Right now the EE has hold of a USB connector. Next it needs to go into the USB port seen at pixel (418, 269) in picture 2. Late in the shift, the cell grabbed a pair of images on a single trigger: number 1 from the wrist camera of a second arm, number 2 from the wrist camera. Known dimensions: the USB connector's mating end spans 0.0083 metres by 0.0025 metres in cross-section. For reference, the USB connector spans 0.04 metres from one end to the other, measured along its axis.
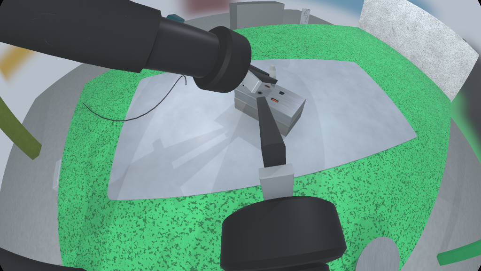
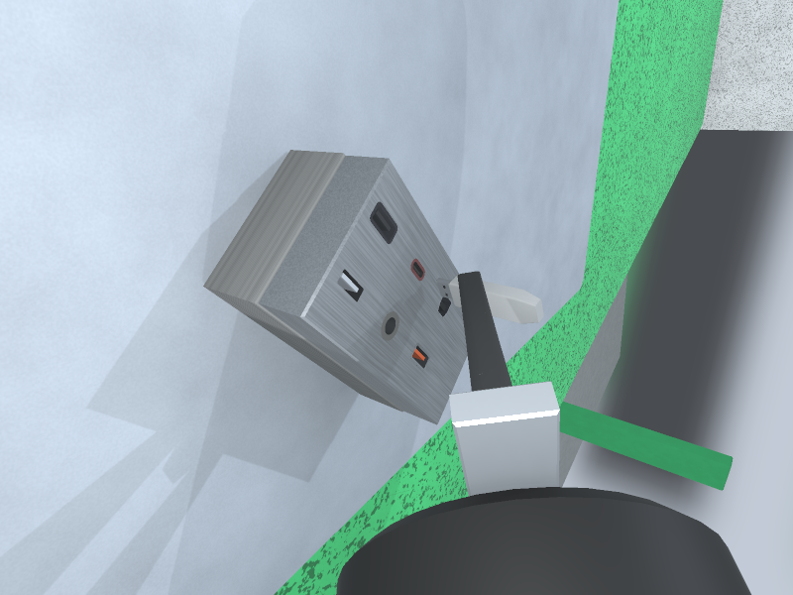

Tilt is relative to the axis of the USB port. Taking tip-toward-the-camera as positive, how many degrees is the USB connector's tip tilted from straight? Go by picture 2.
-7 degrees

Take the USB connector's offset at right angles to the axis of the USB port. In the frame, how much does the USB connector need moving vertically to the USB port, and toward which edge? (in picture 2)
4.4 mm, toward the top edge

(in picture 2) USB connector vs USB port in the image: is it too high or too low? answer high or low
low

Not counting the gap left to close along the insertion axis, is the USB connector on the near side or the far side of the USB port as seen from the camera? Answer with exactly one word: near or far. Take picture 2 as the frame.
far

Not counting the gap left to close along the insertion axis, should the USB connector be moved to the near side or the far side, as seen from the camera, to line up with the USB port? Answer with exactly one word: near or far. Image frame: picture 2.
near

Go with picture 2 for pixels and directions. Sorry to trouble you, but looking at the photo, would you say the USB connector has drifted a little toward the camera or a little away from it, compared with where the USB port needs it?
away

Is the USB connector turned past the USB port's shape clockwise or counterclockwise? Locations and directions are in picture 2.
clockwise
